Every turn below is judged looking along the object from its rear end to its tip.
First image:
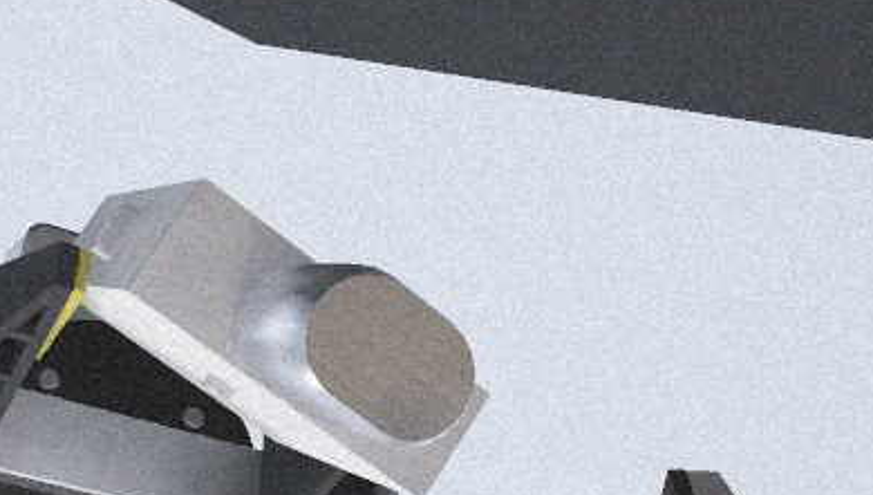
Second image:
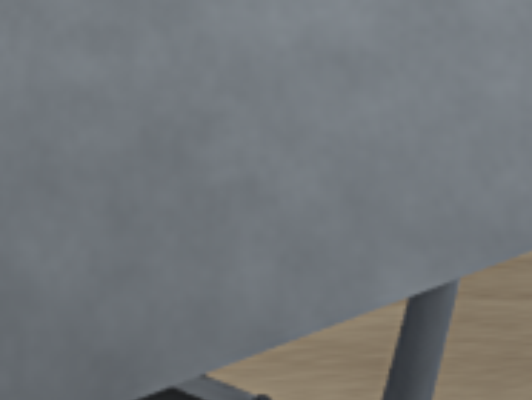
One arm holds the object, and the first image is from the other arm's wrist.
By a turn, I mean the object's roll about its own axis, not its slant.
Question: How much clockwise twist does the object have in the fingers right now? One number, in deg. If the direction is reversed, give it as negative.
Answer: -19
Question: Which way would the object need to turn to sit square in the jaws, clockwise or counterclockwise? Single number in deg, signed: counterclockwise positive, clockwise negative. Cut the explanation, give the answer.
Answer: -19
